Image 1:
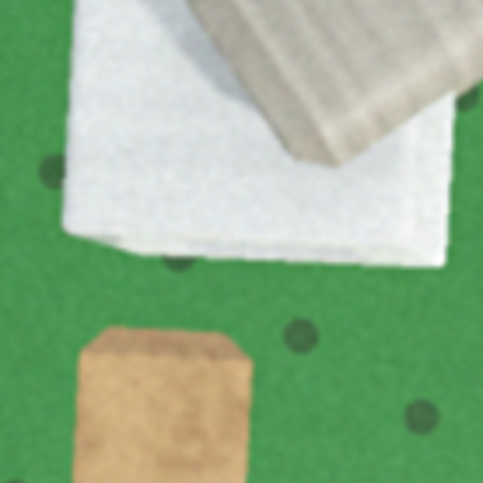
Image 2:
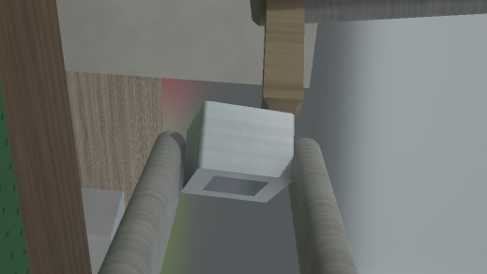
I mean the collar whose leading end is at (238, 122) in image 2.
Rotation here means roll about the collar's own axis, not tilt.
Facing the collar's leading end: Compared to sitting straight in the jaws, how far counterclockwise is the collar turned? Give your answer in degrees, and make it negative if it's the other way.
13.6
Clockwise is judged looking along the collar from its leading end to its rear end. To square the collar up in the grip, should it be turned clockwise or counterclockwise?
Clockwise
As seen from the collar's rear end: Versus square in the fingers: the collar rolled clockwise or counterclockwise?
Clockwise
